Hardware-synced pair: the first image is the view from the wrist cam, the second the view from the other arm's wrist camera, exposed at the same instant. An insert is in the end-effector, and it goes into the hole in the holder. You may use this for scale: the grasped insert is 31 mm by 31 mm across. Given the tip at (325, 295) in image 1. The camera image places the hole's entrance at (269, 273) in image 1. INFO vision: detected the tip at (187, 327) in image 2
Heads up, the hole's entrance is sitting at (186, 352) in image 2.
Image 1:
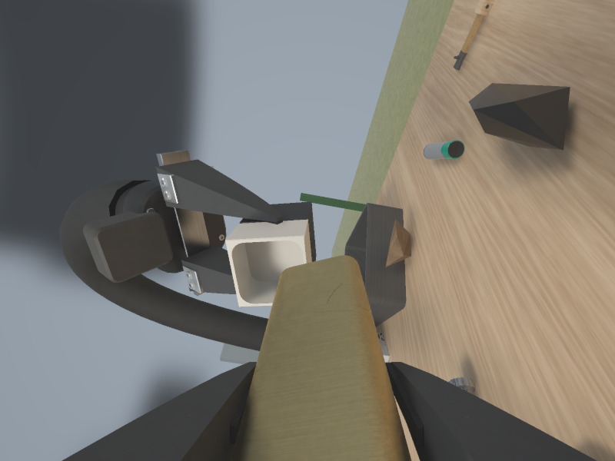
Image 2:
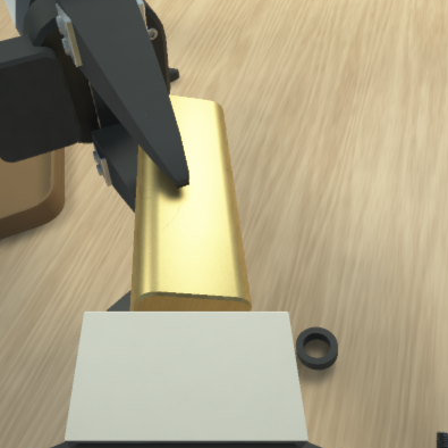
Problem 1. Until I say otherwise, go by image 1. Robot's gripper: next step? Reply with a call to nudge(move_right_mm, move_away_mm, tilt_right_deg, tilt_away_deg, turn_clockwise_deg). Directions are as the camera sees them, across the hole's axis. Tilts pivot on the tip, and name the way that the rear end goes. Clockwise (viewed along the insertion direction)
nudge(-24.7, 6.7, -1, 2, 10)
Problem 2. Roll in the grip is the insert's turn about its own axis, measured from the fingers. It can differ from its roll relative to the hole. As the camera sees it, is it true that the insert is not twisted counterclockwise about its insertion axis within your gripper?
No
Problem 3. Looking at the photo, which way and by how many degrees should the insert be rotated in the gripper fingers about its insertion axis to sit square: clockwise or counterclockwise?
clockwise, 13°
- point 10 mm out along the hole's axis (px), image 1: (265, 285)
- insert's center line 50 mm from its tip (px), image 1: (327, 406)
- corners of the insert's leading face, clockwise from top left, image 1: (278, 270), (353, 253), (369, 318), (299, 332)
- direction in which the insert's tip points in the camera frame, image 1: [0.03, -0.35, 0.94]
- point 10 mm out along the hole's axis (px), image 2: (186, 309)
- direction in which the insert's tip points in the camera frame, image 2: [0.03, 0.78, -0.62]
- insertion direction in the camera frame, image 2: [0.00, 0.80, -0.60]
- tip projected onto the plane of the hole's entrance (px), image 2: (187, 395)
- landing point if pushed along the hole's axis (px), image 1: (325, 271)
